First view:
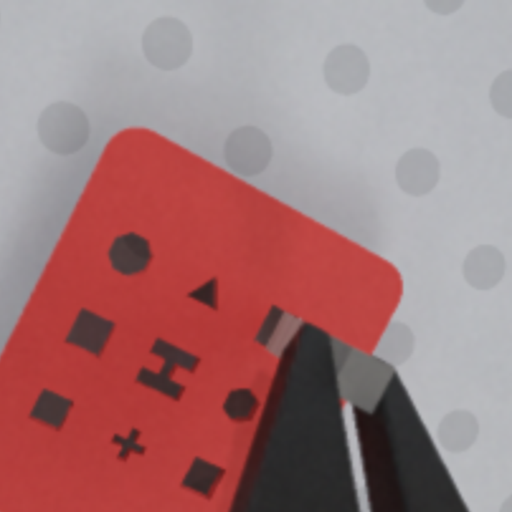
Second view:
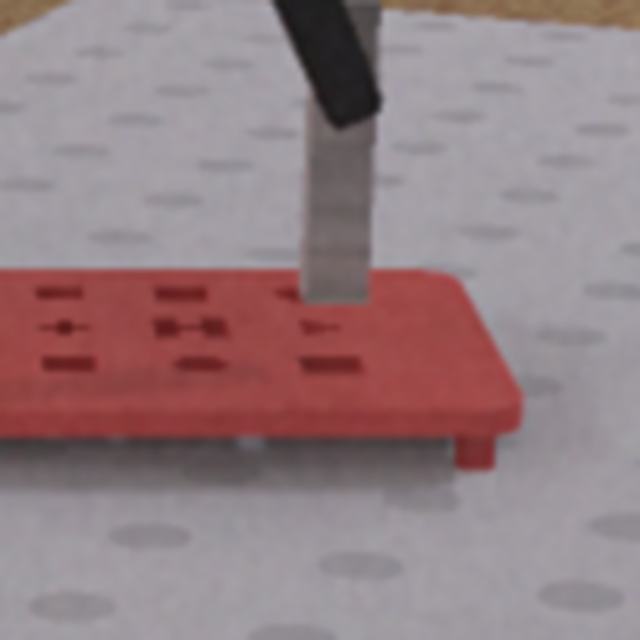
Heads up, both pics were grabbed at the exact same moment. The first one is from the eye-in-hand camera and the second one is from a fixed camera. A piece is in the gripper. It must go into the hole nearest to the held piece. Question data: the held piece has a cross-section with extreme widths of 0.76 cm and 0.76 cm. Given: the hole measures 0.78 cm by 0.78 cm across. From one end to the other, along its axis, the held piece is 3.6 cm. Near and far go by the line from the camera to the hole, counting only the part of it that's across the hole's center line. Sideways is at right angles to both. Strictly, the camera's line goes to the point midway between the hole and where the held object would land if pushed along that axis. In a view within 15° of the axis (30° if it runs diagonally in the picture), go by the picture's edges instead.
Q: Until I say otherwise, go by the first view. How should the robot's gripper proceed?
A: It's lined up and straight, so push it straight in.
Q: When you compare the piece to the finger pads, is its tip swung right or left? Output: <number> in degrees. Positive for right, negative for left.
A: 0
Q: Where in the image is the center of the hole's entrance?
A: [280, 331]
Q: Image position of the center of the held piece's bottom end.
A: [292, 339]
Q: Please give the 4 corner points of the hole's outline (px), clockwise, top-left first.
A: [272, 303], [307, 322], [288, 358], [253, 340]
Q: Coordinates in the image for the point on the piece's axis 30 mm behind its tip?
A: [348, 372]
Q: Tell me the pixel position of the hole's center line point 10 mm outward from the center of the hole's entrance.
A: [295, 340]
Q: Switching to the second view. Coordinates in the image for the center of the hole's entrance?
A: [331, 363]
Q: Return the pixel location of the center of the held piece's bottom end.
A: [333, 296]
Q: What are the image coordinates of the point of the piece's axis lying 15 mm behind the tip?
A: [338, 174]
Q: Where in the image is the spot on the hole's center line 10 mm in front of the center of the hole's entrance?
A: [334, 284]
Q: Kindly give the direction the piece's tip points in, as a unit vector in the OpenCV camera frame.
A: [-0.01, 0.94, 0.33]
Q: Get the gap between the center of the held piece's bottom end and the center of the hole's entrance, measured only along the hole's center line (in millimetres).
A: 8 mm
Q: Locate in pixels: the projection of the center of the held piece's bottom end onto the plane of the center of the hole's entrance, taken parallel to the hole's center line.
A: [330, 363]
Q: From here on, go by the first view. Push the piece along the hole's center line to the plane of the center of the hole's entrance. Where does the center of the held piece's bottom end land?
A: [280, 331]
